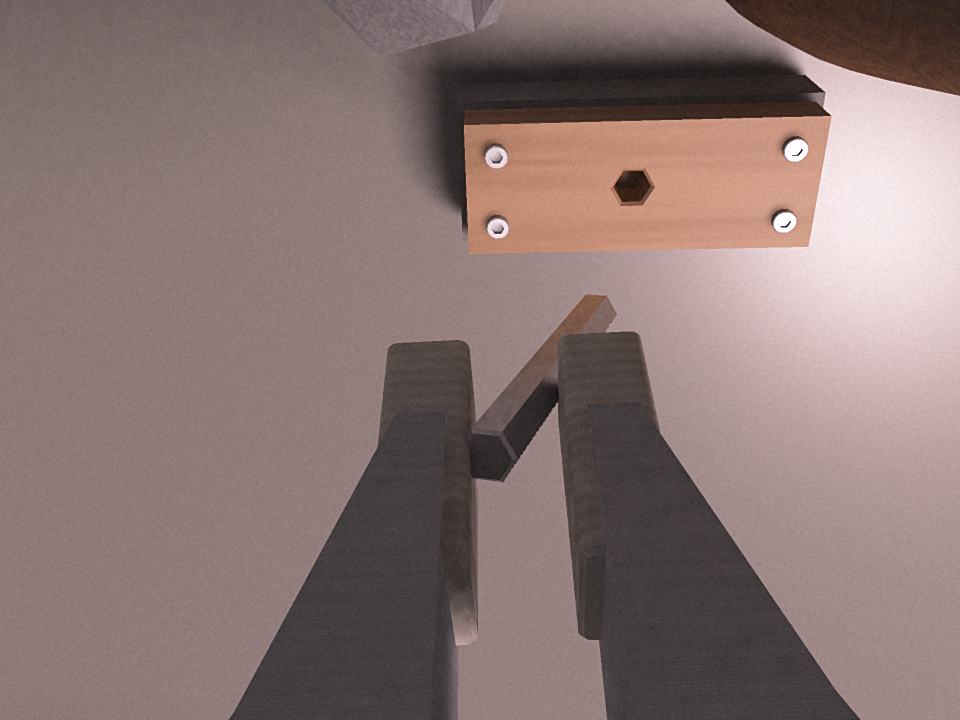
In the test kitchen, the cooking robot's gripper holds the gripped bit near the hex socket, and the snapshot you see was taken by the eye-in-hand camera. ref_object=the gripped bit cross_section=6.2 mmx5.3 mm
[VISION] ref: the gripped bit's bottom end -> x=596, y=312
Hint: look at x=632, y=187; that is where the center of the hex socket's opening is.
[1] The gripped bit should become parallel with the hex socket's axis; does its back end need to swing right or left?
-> right
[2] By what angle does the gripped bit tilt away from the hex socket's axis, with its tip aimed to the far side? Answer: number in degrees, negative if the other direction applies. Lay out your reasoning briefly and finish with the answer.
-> Tip at x=596, y=312
50 mm back along its center line: x=487, y=455
If it were straight, that would be at x=645, y=557
The difference has a component of 113.7 px to the near side
At about 8.04 px/mm, that's 113.7 / 8.04 = 14.1 mm
Its back end leans asin(14.1 / 50) = 16° that way, so its tip points to the far side
Answer: 16
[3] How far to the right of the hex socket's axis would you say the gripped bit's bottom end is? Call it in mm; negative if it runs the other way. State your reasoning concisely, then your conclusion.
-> Tip at x=596, y=312, hex socket at x=632, y=187
Gap along the axis ≈ 38.2 mm
Pushed straight in, it lands at x=576, y=211
Its miss has a component of 60.4 px left
Scale that way ≈ 5.65 px/mm
Offset = 60.4 / 5.65 = 10.7 mm
Answer: -10.7
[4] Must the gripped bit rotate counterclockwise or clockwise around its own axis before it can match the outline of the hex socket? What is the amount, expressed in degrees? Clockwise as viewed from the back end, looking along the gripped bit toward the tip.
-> 2° clockwise
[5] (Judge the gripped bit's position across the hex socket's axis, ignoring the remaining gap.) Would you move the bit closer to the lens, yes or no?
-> Yes
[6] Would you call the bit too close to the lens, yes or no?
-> No
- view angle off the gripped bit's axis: 20°
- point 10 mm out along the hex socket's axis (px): x=640, y=208
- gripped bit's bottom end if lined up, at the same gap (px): x=667, y=284
